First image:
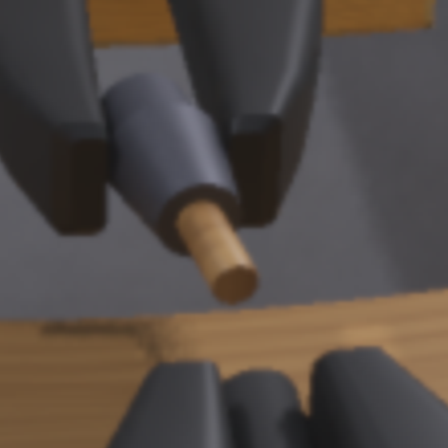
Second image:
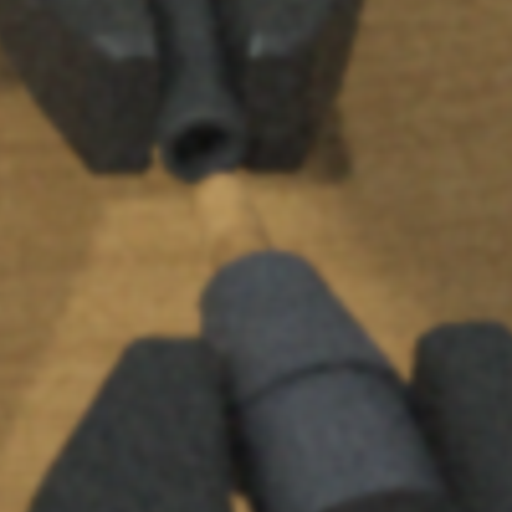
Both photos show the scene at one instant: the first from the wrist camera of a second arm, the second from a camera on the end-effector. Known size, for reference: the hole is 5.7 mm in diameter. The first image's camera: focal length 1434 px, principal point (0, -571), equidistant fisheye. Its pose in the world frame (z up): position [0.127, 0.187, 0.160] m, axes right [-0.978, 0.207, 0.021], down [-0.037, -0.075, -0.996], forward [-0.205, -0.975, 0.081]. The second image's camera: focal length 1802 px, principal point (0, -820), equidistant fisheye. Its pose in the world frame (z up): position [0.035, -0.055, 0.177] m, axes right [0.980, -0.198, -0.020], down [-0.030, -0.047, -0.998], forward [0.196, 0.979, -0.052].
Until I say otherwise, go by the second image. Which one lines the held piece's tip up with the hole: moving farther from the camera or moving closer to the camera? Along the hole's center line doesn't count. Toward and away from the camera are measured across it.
Farther

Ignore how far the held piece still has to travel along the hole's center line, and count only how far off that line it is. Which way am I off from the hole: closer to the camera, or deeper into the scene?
Closer to the camera.

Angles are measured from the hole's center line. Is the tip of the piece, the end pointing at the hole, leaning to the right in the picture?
No

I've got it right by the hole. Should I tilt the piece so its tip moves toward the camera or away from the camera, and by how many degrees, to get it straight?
Tip away from the camera, 4°

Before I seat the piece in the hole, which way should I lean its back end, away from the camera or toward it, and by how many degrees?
Toward the camera, by 4 degrees.
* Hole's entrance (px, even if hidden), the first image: (253, 399)
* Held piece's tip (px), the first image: (236, 285)
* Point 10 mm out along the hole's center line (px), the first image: (238, 341)
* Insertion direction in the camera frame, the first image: [-0.01, -0.02, -1.00]
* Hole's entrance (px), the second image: (203, 150)
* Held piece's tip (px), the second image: (218, 198)
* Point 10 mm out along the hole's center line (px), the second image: (213, 206)
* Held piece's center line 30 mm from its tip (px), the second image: (311, 420)
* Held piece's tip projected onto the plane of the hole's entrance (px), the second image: (203, 115)
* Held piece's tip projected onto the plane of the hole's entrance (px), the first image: (258, 367)

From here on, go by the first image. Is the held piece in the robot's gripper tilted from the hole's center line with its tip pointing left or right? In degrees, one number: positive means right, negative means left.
+8
